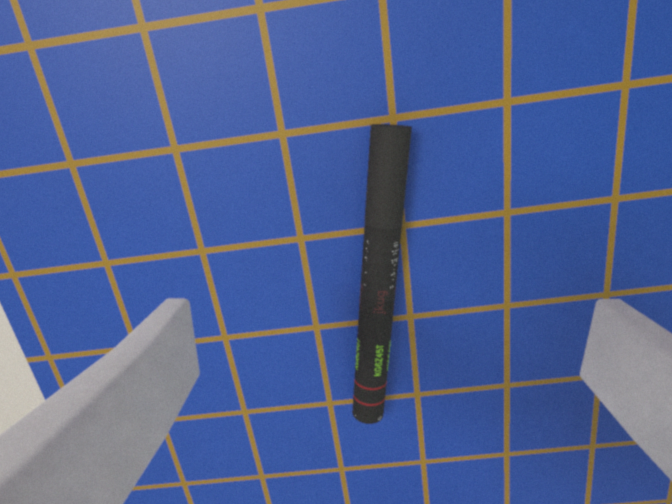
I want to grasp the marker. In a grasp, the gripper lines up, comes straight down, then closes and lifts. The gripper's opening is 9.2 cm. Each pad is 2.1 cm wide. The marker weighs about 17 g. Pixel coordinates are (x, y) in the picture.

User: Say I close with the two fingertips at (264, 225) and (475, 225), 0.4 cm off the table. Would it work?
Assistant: Yes.
